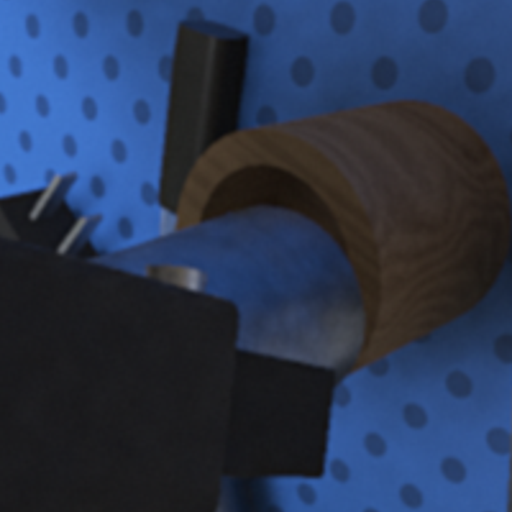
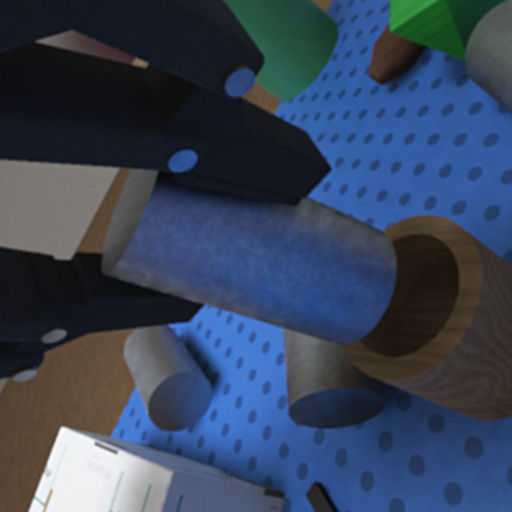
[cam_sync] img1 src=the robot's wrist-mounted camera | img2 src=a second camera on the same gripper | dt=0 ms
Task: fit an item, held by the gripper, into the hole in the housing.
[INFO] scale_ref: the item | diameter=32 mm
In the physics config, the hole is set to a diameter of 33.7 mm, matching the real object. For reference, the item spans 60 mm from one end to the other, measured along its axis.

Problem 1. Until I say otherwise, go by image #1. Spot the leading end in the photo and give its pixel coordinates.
(273, 308)
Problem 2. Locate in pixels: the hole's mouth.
(269, 266)
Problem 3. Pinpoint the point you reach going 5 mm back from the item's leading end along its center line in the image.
(255, 316)
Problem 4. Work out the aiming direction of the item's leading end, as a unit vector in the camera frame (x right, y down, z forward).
[0.57, -0.35, 0.75]
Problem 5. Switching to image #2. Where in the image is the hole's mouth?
(400, 292)
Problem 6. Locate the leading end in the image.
(352, 284)
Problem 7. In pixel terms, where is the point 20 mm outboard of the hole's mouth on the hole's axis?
(348, 262)
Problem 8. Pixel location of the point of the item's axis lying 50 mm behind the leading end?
(175, 217)
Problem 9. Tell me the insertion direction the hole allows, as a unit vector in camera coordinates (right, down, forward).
[0.74, 0.41, 0.53]
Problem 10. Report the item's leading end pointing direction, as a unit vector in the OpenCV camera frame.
[0.82, 0.33, 0.46]
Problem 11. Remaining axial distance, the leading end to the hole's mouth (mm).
9.0 mm
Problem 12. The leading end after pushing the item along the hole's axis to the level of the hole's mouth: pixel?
(374, 296)
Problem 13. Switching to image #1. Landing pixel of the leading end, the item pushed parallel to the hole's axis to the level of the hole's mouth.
(308, 294)
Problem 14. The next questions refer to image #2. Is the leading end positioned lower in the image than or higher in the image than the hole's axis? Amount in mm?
lower, 4.1 mm
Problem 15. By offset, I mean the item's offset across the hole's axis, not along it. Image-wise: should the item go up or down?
Up
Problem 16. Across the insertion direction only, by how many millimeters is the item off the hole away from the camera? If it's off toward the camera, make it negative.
+7.9 mm
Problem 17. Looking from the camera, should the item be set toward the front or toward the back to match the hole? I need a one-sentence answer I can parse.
It should be set toward the front.
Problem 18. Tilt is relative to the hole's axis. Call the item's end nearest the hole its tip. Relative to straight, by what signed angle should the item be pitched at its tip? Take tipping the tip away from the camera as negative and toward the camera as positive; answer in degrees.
-4°
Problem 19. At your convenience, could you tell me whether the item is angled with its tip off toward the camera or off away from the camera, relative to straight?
Toward
